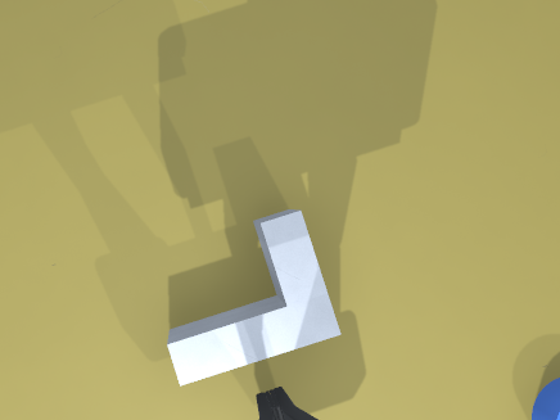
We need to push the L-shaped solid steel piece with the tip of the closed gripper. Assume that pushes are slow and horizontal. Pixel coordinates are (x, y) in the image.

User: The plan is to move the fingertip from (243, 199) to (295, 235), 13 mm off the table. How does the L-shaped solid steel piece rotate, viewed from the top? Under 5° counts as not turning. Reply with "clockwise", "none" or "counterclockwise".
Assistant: clockwise

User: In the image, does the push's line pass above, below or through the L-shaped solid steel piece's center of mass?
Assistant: Above it

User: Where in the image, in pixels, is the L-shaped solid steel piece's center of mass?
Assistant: (263, 305)

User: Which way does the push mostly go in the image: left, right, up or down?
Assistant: right
